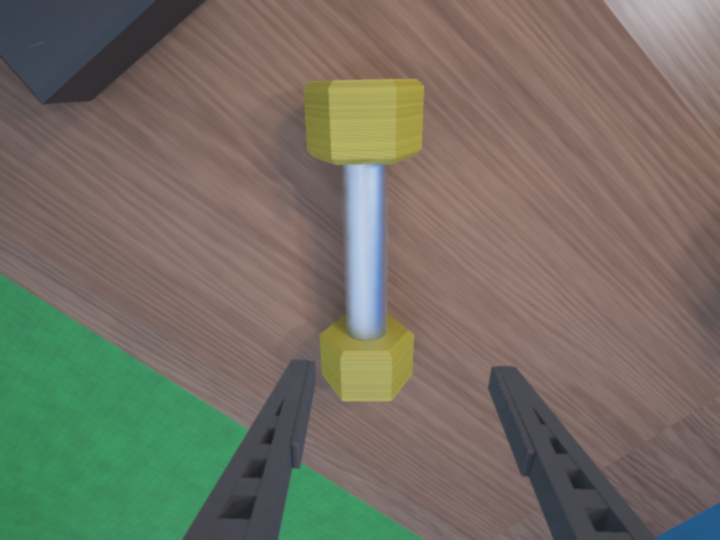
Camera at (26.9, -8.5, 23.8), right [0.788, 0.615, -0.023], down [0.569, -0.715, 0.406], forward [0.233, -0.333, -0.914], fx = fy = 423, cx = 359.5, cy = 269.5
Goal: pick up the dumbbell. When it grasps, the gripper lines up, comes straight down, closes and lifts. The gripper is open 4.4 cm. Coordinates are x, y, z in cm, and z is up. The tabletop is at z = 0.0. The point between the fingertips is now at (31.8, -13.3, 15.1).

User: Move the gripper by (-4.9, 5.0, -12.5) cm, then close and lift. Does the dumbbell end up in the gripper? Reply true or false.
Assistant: false

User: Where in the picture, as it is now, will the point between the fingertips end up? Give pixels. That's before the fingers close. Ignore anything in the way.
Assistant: (372, 79)

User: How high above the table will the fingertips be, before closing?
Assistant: 2.6 cm

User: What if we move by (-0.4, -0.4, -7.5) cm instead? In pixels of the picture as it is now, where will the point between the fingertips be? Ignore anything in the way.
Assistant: (376, 263)

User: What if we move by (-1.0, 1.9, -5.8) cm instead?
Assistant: (403, 225)

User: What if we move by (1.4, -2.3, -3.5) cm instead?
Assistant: (385, 372)

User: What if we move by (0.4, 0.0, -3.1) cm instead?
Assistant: (404, 319)

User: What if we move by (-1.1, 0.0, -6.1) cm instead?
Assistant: (369, 258)

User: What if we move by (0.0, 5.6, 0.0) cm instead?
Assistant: (576, 203)

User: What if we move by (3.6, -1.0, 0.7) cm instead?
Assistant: (483, 485)

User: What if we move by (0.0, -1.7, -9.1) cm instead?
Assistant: (365, 273)
